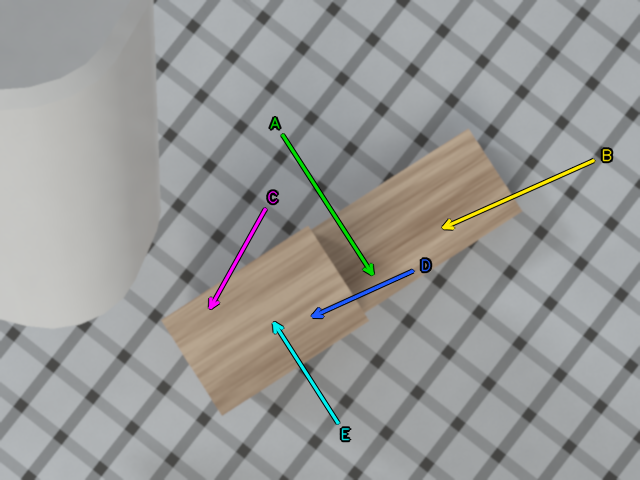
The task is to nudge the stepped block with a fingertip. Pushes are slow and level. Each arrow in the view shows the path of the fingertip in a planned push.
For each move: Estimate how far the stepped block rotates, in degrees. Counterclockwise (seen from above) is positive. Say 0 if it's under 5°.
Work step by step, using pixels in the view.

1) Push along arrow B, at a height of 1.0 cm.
Center of mass: (309, 290)
Path: (593, 160) to (443, 227)
Looking along the push, its line passes 0.1 cm right of the center of mass.
That leaves almost no lever to turn it.
Answer: 0
